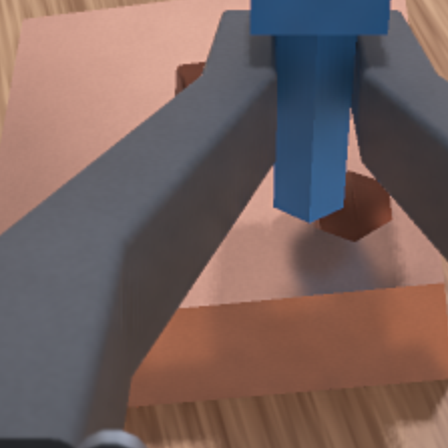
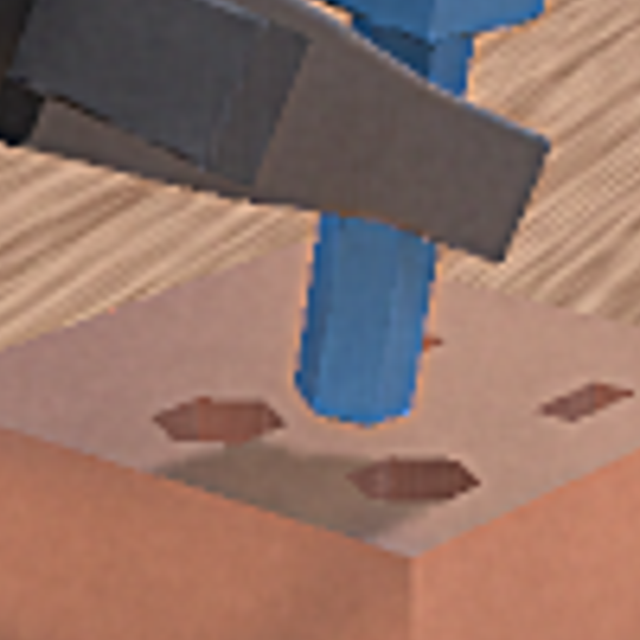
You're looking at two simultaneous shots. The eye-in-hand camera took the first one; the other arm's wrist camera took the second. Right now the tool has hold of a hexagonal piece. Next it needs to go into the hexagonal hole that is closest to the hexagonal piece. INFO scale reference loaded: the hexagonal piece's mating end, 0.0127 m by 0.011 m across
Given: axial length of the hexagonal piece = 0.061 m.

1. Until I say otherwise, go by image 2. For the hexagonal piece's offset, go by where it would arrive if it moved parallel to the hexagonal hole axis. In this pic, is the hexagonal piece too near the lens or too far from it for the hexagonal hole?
Too far

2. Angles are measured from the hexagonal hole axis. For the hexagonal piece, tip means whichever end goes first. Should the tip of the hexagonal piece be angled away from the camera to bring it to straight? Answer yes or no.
no

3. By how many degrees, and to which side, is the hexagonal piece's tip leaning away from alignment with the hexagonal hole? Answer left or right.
9.0 degrees, left

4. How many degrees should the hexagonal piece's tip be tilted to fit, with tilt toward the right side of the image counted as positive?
9.0°

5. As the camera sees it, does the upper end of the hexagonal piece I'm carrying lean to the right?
Yes

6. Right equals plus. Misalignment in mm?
-6.6 mm

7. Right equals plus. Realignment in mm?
6.6 mm

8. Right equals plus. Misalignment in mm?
-6.6 mm
